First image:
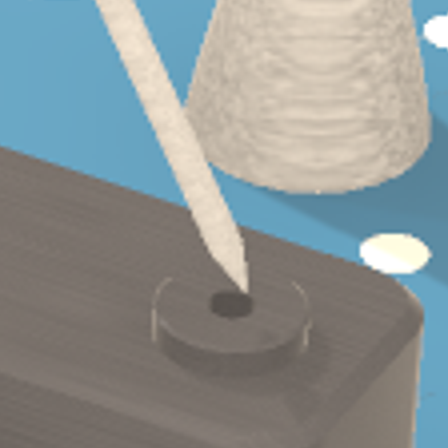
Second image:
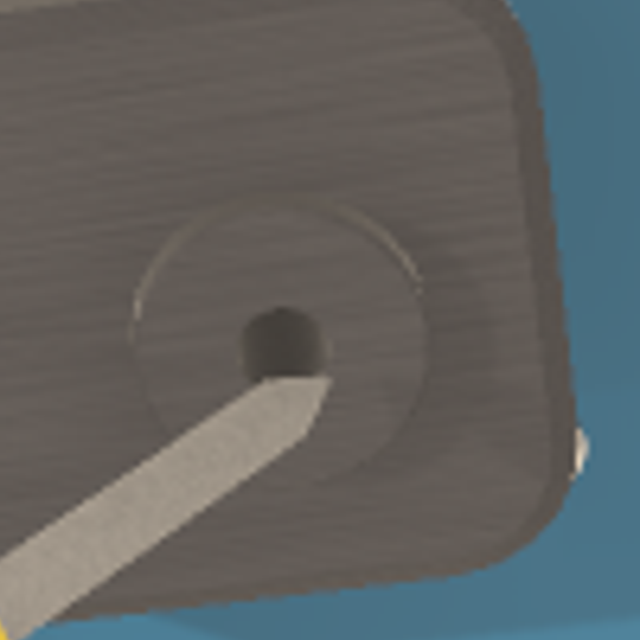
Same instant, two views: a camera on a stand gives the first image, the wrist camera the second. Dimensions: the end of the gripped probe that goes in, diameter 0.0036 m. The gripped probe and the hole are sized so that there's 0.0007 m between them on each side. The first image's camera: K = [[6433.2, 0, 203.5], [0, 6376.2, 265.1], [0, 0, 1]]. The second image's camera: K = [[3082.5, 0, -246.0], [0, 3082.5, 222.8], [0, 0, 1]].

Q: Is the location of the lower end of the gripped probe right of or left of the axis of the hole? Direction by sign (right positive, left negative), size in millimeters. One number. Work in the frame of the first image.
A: +1

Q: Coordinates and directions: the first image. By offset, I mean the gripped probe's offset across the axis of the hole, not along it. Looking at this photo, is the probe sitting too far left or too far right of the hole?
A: It's sitting too far right.

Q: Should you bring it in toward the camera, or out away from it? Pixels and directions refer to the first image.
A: Out away from it
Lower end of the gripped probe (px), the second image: (326, 379)
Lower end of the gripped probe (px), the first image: (246, 291)
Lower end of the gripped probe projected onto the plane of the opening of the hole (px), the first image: (245, 314)

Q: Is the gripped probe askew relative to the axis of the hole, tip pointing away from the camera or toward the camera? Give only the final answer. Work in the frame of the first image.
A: Toward

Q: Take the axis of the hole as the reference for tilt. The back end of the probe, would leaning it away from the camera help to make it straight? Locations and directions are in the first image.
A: No
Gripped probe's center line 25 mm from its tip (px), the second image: (93, 541)
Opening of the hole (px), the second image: (282, 351)
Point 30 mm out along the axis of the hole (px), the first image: (246, 65)
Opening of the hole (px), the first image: (231, 304)
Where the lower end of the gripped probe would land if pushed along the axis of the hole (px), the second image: (322, 363)
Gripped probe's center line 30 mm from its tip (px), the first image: (132, 39)
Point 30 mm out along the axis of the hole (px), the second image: (318, 548)

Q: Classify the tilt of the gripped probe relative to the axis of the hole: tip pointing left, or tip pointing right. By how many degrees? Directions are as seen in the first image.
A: Right, 26°

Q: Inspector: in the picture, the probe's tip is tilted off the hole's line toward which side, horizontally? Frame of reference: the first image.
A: Right
